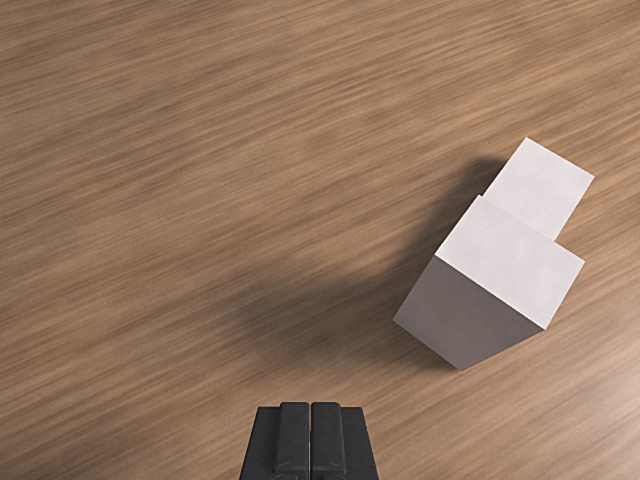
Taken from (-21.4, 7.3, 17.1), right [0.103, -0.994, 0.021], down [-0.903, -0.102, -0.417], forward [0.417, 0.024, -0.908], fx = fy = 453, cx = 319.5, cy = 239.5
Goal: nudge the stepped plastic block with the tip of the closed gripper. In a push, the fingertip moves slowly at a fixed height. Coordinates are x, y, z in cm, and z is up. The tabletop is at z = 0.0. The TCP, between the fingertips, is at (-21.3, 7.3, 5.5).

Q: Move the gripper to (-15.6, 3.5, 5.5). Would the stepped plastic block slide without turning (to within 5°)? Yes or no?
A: No

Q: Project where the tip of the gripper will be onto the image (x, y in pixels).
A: (464, 240)

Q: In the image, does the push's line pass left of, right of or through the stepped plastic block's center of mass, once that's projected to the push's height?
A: Left of it

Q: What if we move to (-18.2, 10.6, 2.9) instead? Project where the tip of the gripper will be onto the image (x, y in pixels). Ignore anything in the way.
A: (217, 326)
